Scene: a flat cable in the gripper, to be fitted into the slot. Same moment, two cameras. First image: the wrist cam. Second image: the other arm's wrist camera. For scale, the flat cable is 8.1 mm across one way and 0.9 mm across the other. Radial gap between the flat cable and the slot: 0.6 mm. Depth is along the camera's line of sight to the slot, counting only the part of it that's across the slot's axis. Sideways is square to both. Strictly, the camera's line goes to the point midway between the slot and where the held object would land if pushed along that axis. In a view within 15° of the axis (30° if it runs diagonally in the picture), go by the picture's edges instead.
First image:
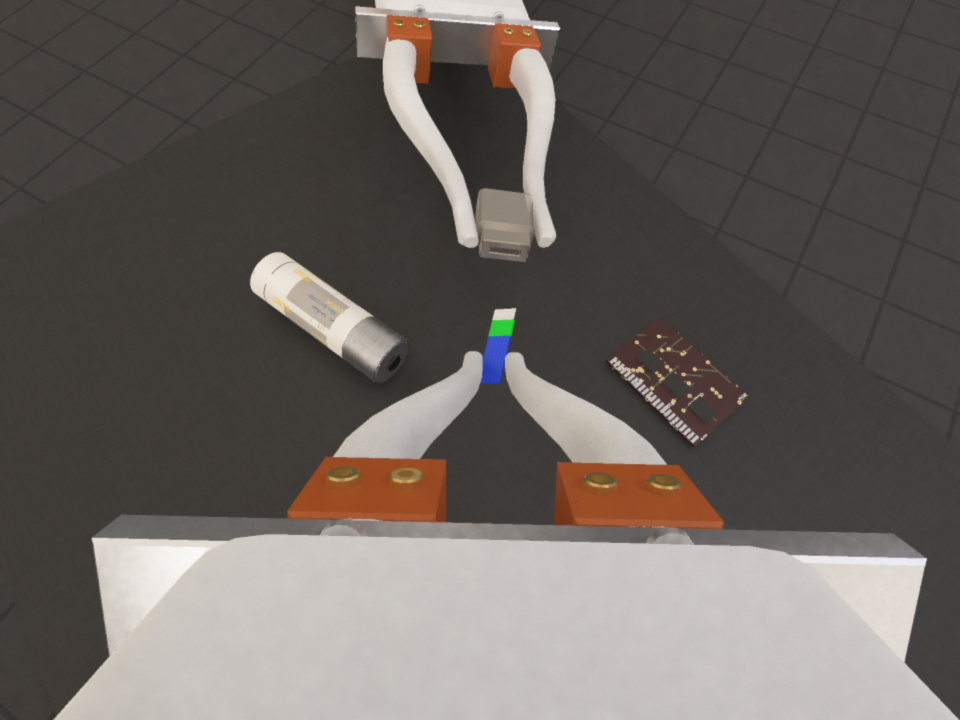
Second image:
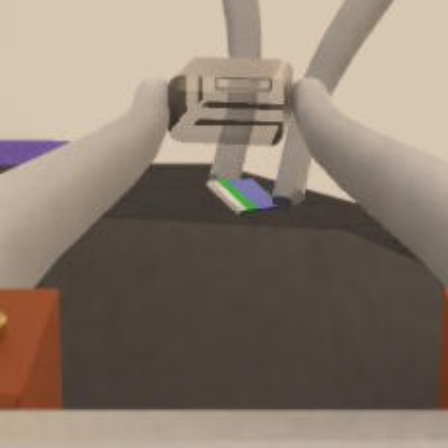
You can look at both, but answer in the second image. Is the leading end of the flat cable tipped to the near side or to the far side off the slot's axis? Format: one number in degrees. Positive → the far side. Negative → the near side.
-9

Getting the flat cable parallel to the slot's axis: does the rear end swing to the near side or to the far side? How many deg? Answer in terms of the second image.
near side, 9°

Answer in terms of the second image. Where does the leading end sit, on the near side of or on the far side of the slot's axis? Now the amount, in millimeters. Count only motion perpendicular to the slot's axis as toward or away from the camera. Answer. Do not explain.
far side, 21.8 mm

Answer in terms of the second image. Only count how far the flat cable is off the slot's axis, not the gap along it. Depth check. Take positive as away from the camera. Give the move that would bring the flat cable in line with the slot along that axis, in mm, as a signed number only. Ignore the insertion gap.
-21.8

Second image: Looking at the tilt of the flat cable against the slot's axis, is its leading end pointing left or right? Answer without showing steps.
left

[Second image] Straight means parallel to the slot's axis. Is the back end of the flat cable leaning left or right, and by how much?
Right, 16°

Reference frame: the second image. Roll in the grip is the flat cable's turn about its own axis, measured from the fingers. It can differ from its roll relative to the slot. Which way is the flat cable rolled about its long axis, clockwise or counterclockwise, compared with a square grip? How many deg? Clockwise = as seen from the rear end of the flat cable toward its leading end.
counterclockwise, 30°

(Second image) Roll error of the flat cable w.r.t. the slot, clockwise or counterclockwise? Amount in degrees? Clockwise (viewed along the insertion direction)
counterclockwise, 37°
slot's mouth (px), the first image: [504, 251]
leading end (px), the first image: [506, 309]
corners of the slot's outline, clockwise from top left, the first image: [490, 247], [520, 250], [519, 255], [489, 252]
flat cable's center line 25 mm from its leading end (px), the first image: [489, 378]
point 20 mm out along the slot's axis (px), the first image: [505, 300]
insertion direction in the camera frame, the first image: [0.01, -0.81, 0.58]
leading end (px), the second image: [223, 197]
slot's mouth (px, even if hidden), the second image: [245, 80]
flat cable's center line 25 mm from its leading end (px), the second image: [263, 193]
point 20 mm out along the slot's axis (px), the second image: [259, 58]
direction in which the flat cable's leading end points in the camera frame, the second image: [-0.33, -0.05, -0.94]
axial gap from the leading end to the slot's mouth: 3.7 mm
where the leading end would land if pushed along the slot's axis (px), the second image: [220, 203]
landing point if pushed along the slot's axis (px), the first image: [505, 301]
